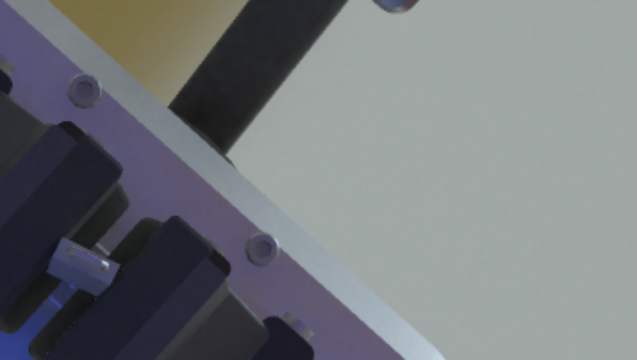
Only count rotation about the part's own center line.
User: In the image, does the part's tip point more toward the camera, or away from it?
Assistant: toward

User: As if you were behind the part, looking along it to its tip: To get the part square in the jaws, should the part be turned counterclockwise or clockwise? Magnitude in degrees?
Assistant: counterclockwise, 15.9 deg
